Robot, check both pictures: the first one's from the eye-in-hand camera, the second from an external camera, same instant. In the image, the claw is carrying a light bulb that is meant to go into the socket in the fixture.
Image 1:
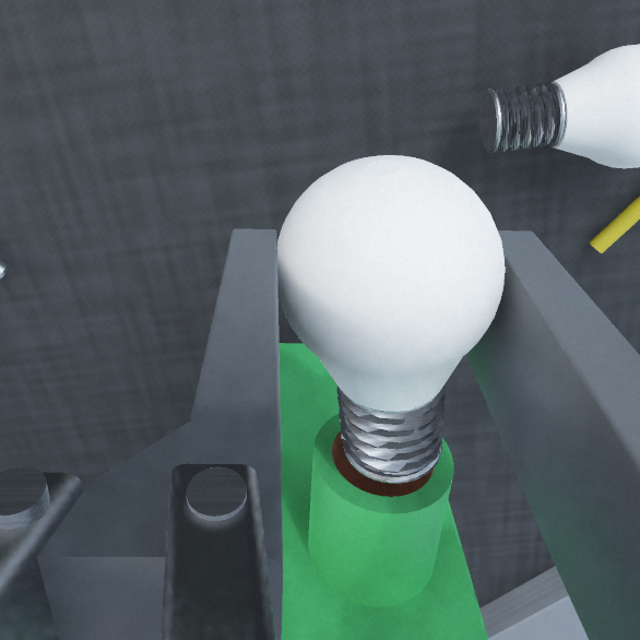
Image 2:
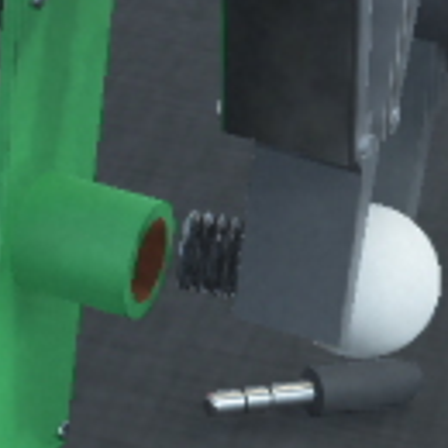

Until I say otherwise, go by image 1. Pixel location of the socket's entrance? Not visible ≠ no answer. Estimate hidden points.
(382, 454)
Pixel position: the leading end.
(391, 444)
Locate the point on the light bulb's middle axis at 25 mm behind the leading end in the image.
(388, 330)
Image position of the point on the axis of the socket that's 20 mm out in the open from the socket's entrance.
(393, 369)
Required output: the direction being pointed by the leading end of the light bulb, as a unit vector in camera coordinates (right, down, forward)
[0.12, 0.84, 0.53]
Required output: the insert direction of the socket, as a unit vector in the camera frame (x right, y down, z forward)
[-0.01, 0.87, 0.50]
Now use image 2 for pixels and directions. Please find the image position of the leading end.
(186, 249)
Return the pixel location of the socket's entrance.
(149, 260)
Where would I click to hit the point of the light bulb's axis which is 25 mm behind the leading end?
(305, 270)
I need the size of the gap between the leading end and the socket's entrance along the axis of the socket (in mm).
8
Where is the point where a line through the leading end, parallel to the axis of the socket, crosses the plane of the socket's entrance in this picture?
(151, 239)
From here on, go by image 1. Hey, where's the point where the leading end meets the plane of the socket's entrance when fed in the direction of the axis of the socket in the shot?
(387, 475)
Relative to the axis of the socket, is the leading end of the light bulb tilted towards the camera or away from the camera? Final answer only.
Away
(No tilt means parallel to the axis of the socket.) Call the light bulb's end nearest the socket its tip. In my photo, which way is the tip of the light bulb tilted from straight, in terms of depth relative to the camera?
Away from the camera
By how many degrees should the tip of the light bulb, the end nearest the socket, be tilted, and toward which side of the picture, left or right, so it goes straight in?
7° to the left
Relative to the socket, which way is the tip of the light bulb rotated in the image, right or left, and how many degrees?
Right, 7 degrees
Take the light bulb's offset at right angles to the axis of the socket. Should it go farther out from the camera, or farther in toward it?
Farther out from the camera, 5 mm.
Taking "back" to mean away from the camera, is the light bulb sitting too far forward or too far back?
too far forward
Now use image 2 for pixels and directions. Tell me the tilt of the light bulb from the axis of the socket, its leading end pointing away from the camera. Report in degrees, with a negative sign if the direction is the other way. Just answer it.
-5
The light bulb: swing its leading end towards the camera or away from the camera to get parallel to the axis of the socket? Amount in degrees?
5° away
